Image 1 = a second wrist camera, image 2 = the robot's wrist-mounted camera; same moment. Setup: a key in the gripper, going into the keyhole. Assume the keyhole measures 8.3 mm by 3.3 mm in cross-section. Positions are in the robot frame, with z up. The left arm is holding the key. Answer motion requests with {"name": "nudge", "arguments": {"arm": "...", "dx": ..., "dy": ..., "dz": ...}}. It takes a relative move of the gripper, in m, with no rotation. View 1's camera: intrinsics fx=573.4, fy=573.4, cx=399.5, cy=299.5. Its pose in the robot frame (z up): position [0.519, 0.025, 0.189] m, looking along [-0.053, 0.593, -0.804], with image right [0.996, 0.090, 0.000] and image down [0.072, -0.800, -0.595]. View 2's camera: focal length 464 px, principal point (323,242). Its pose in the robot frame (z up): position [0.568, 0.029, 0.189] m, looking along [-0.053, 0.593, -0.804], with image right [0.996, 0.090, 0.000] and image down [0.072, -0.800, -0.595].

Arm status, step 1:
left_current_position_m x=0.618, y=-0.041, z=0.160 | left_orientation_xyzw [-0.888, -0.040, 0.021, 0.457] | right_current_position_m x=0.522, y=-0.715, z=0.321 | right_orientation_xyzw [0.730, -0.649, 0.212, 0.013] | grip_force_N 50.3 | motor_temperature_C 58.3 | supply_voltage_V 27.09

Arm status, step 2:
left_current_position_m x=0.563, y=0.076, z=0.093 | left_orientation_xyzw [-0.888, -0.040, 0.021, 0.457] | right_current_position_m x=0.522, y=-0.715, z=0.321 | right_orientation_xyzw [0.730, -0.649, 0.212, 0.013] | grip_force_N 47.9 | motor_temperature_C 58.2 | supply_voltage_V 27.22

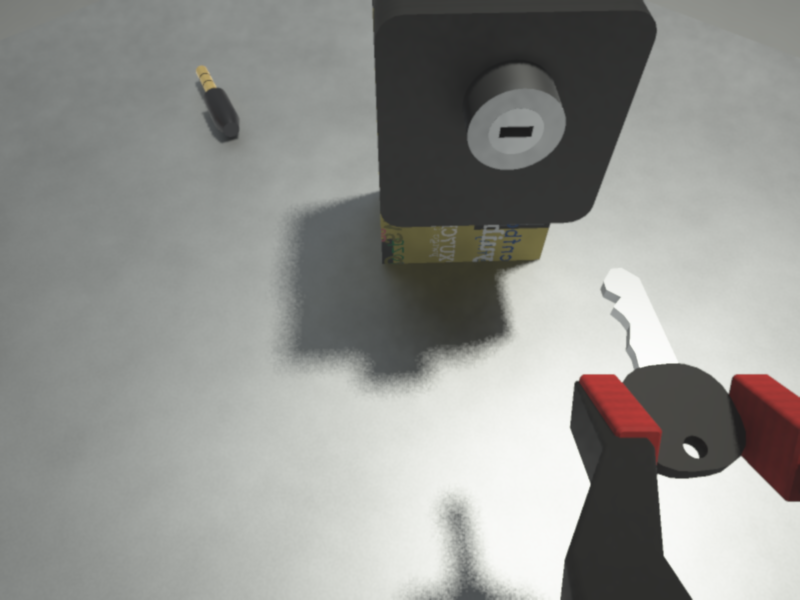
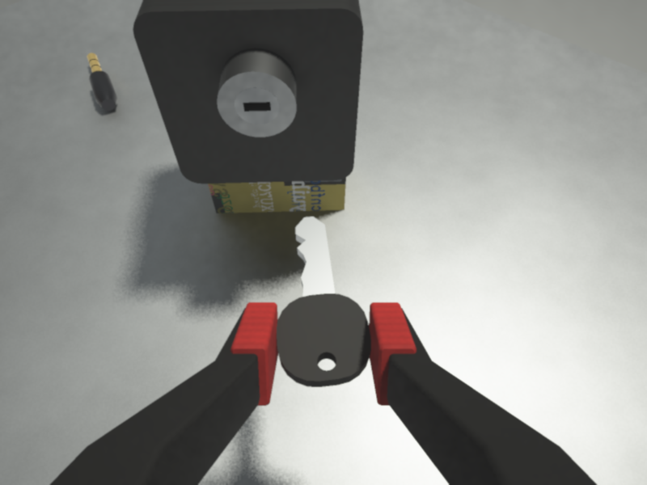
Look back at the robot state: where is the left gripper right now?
x=0.563, y=0.076, z=0.093

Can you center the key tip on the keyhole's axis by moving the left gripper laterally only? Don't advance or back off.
{"name": "nudge", "arguments": {"arm": "left", "dx": -0.015, "dy": -0.002, "dz": 0.005}}

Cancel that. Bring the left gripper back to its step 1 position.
{"name": "nudge", "arguments": {"arm": "left", "dx": 0.055, "dy": -0.117, "dz": 0.067}}
